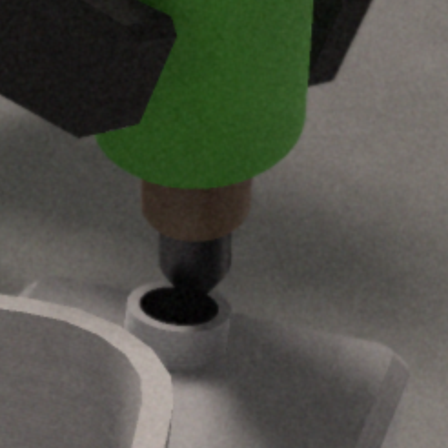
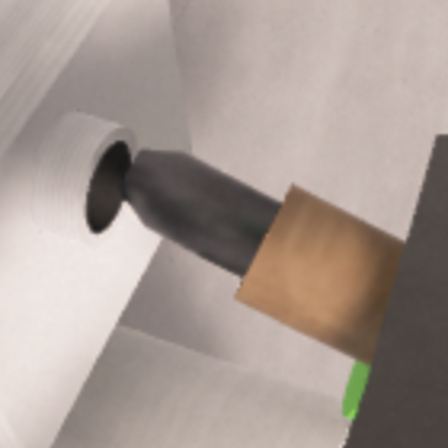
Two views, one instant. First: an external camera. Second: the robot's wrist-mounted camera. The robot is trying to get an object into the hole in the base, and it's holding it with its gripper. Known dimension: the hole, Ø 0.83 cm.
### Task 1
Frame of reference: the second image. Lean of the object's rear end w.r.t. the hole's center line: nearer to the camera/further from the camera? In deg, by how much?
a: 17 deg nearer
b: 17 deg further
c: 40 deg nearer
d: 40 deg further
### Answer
b

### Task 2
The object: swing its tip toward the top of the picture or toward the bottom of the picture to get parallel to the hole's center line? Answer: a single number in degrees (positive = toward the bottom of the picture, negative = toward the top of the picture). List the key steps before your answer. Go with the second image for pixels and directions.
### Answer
Tip at (130,170)
20 mm back along its center line: (344,282)
If it were straight, that would be at (356,239)
The difference has a component of 45.1 px toward the bottom of the picture
At about 12.29 px/mm, that's 45.1 / 12.29 = 3.7 mm
Its rear end leans asin(3.7 / 20) = 11° that way, so its tip points toward the top of the picture
Answer: 11

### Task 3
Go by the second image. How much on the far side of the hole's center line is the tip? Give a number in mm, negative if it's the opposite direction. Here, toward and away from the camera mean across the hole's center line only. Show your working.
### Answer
The second image: tip at (130,170), hole at (109,187)
The first image: tip at (194,282), hole at (178,305)
Let g be the gap along the axis, d the offset away from the second image's camera, and s the offset downward in the second image
s ≈ -1.9 mm
In the second image it looks 1.3 mm out along the axis: 0.92 g + 0.4 d = 1.3
In the first image it looks 2.6 mm out along the axis: 0.87 g - 0.47 d - 0.17 s = 2.6
Solving: g = 2.0 mm, d = -1.2 mm
Answer: -1.2
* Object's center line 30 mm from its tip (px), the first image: (197,74)
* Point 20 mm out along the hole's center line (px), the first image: (199,135)
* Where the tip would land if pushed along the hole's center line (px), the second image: (110,164)
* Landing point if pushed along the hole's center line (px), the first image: (192,298)
